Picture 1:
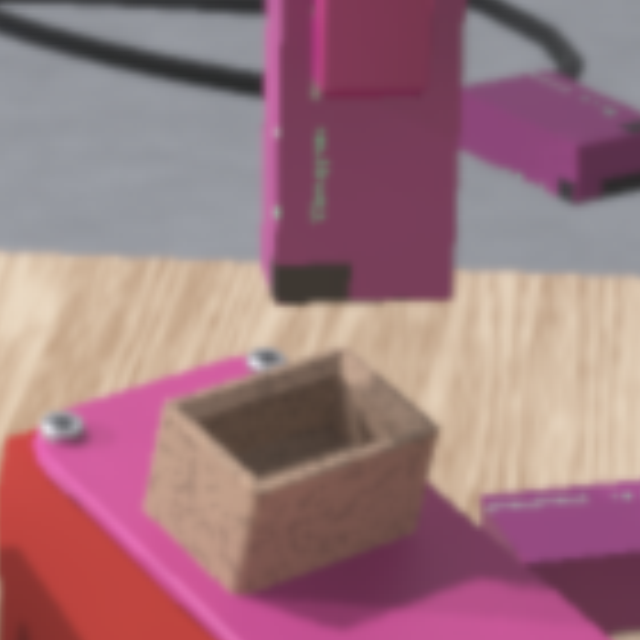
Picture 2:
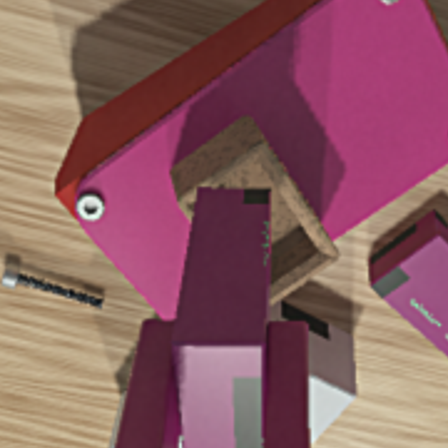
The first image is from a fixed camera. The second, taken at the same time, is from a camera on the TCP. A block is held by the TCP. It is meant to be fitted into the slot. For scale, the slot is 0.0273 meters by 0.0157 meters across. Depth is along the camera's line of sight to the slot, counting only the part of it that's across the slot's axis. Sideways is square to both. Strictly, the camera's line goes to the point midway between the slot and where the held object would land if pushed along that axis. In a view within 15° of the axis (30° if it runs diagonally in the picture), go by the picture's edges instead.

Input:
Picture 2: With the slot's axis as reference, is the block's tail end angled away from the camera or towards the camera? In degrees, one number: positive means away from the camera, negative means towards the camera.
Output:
3

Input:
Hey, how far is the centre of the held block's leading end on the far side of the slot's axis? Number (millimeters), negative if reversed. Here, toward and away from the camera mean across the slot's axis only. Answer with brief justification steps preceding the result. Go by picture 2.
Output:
Picture 2: leading end at (236, 243), slot at (262, 231)
Picture 1: leading end at (356, 286), slot at (303, 415)
Let g be the gap along the axis, d the offset away from picture 2's camera, and s the offset to the right in picture 2
s ≈ -6.2 mm
In picture 2 it looks 0.0 mm out along the axis: 0.45 g + 0.89 d + 0.03 s = 0.0
In picture 1 it looks 19.3 mm out along the axis: 0.82 g - 0.32 d - 0.47 s = 19.3
Solving: g = 16.8 mm, d = -8.3 mm
Answer: -8.3

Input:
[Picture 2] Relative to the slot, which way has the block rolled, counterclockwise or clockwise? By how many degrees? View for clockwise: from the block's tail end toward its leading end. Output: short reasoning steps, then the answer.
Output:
Across its leading end, its midline runs from (203, 243) to (268, 244)
Matched to the slot, that would run from (209, 257) to (263, 229)
So it's rolled about 32° clockwise
Answer: Clockwise, 32°

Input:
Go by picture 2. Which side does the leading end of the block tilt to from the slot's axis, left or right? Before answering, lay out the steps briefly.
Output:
Leading end at (236, 243)
30 mm back along its center line: (227, 338)
If it were straight, that would be at (264, 317)
The difference has a component of 42.6 px left
At about 5.78 px/mm, that's 42.6 / 5.78 = 7.4 mm
Its tail end leans asin(7.4 / 30) = 14° that way, so its leading end points right
Answer: Right

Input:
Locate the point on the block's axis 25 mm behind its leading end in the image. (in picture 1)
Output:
(361, 119)

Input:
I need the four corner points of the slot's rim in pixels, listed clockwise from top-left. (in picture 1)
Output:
(194, 409), (341, 361), (410, 421), (263, 471)

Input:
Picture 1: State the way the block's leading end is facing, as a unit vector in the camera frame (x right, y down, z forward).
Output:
[-0.02, 0.96, 0.29]

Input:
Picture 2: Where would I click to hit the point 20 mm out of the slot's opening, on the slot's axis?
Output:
(281, 271)

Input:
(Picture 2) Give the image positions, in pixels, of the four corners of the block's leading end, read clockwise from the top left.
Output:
(200, 188), (268, 189), (268, 293), (207, 293)

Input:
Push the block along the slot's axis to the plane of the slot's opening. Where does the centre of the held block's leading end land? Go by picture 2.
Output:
(223, 210)

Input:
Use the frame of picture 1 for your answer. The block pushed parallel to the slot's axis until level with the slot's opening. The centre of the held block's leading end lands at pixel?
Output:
(334, 382)

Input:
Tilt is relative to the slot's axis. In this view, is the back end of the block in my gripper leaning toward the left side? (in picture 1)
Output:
Yes
